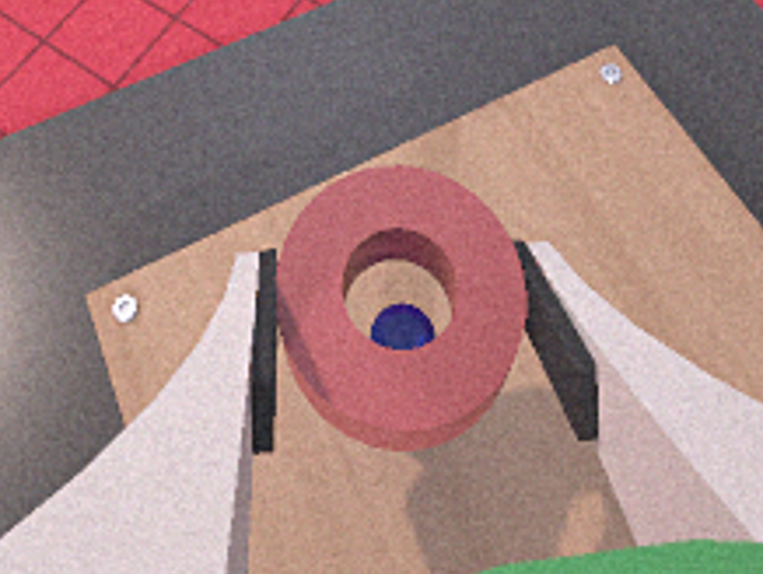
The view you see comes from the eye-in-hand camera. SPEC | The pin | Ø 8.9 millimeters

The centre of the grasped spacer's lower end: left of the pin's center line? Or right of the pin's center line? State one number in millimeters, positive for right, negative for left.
-1.2
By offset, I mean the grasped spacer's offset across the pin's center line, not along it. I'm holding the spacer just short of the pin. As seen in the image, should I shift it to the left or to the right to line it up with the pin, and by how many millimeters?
To the right, 1.2 mm
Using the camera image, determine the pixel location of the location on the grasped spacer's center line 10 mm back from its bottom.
(399, 291)
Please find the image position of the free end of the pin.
(403, 333)
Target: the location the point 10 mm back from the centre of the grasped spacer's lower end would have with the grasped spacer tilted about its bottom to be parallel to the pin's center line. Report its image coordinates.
(401, 288)
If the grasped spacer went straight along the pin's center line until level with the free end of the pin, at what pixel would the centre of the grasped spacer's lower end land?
(396, 322)
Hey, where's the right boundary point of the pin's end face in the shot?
(423, 338)
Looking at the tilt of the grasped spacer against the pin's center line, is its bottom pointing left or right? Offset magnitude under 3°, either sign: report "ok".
ok
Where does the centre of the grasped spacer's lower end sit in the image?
(397, 315)
